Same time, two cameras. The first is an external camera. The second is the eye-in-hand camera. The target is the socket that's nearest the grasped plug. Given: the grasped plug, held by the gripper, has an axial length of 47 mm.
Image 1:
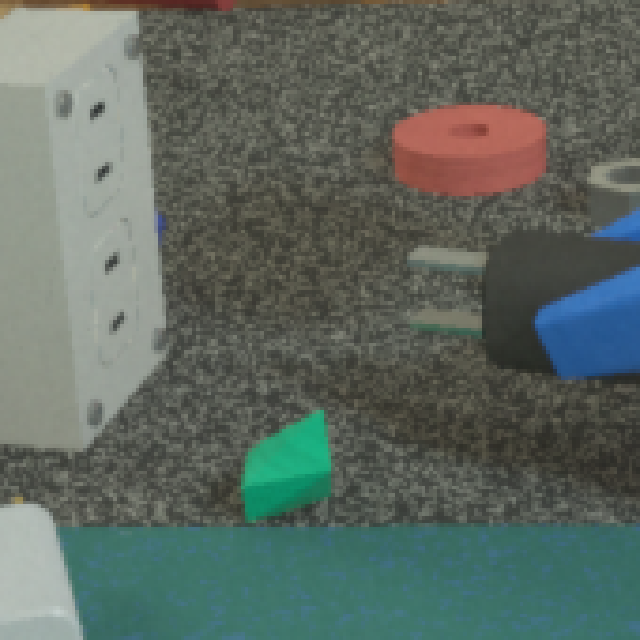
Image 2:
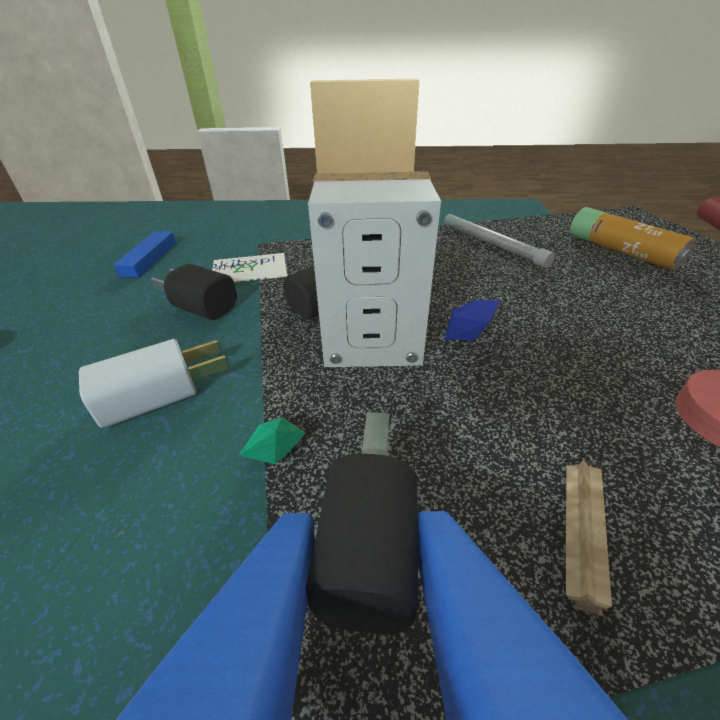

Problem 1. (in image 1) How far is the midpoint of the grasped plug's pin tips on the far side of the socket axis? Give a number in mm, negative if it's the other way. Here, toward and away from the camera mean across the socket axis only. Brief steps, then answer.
Image 1: leading end at (413, 287), socket at (115, 292)
Image 2: leading end at (377, 428), socket at (371, 323)
Let g be the gap along the axis, d the offset away from image 1's camera, and s the offset downward in image 1
s ≈ -5.1 mm
In image 1 it looks 55.9 mm out along the axis: 0.92 g + 0.38 d = 55.9
In image 2 it looks 0.2 mm across the axis (right is positive): 0.89 d - 0.46 s = 0.2
Solving: g = 61.8 mm, d = -2.4 mm
Answer: -2.4

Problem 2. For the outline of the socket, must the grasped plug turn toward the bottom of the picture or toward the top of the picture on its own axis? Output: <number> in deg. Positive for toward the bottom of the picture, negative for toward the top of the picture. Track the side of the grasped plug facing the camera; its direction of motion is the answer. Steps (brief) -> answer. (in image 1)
Across its leading end, its midline runs from (411, 252) to (415, 321)
Matched to the socket, that would run from (411, 252) to (415, 321)
So it's rolled about 0°
Answer: 0

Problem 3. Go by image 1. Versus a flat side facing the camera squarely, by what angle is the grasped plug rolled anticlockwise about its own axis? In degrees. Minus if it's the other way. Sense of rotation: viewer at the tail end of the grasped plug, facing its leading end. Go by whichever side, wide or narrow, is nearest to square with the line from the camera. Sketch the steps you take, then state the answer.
Across its leading end, its midline runs from (411, 252) to (415, 321)
Square to the camera, that would run from (417, 249) to (409, 324)
So it's rolled about 25° anticlockwise
Answer: 25

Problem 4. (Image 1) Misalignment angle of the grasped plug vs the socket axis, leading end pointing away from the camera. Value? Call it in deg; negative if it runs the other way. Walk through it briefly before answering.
If it were straight, the grasped plug would be seen about 75° from end-on
It's seen about 68° from end-on
Its tail end leans 75 - 68 = 7° nearer to the camera, so its leading end points further from the camera
Answer: 7

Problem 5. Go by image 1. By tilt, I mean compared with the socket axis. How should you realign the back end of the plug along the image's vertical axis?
Tilt it up

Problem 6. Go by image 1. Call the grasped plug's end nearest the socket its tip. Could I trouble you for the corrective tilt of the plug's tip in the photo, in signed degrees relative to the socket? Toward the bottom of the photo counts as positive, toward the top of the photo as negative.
+3°
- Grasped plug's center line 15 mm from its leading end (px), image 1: (488, 295)
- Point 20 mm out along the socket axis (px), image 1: (210, 299)
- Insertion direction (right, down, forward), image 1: [-0.95, -0.04, 0.31]
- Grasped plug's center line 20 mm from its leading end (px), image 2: (372, 489)
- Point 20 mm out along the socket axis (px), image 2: (373, 353)
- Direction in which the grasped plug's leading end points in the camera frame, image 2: [0.11, -0.62, 0.77]
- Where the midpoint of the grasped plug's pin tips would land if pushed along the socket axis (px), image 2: (371, 312)
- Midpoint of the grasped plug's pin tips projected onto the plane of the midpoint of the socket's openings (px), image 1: (112, 266)
